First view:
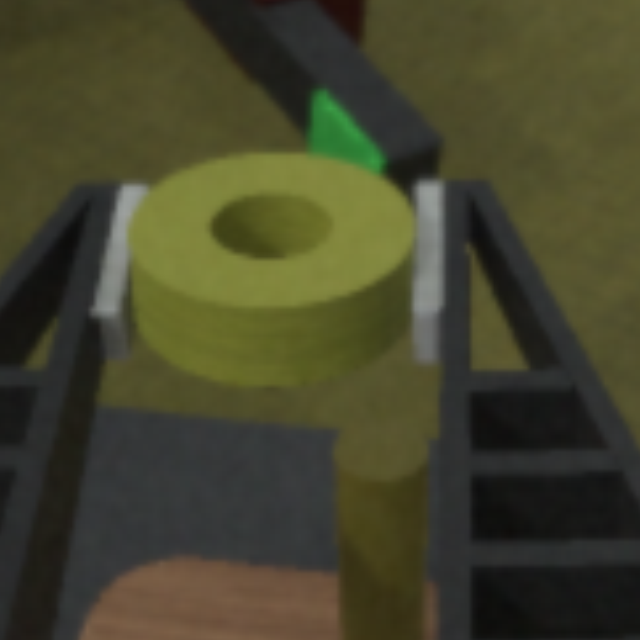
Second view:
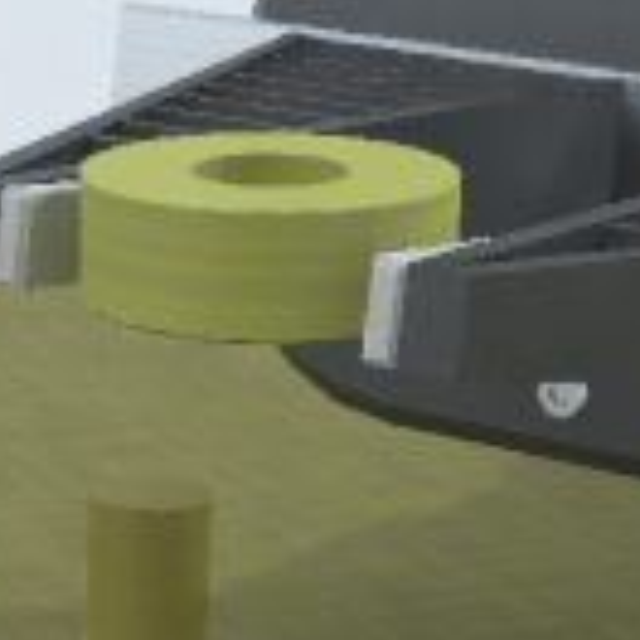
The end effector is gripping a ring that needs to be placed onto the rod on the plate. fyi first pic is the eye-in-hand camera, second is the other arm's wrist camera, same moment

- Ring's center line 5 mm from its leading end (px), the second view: (269, 210)
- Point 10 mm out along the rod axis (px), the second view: (157, 331)
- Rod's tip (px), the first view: (381, 448)
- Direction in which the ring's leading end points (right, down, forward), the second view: [0.02, 0.97, 0.24]
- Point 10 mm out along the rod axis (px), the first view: (380, 354)
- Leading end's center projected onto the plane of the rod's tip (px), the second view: (257, 522)
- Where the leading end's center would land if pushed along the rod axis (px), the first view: (280, 434)
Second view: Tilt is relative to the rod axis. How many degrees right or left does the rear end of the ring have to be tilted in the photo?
2° right.
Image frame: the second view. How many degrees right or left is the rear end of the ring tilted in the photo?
2° left.
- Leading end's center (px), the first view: (274, 304)
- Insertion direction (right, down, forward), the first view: [-0.01, 0.91, 0.41]
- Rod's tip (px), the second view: (151, 492)
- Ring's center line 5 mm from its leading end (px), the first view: (272, 251)
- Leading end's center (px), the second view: (268, 295)
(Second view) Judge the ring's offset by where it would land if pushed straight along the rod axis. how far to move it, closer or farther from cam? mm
farther, 5 mm
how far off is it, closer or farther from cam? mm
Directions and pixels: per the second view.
closer, 5 mm
